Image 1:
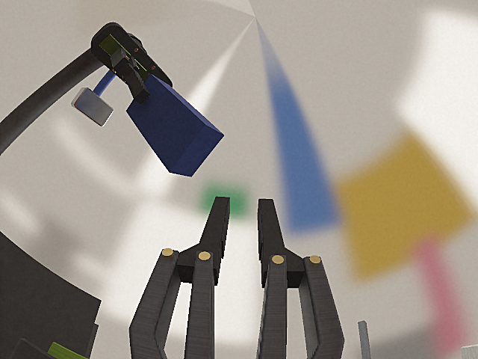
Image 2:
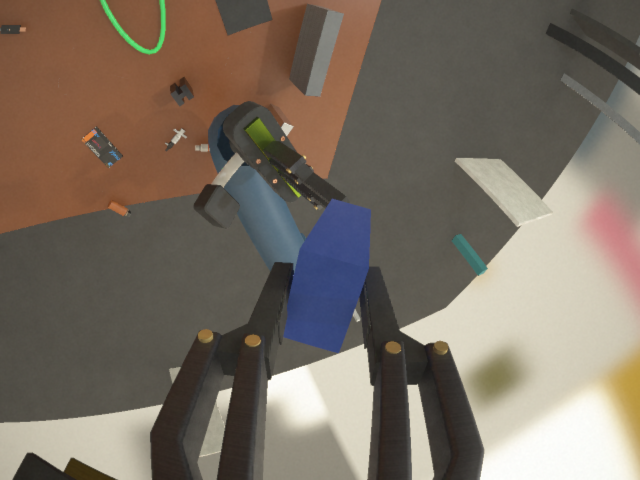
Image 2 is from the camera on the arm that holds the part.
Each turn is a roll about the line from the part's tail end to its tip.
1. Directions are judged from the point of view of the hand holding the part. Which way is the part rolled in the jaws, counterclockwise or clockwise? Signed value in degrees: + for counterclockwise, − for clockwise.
-11.3
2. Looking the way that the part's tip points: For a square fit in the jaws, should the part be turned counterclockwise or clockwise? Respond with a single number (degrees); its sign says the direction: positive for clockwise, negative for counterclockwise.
-11.3
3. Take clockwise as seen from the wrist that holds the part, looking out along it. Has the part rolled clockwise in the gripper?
Yes
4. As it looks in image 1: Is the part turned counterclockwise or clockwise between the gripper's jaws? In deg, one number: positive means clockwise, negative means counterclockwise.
-11.3
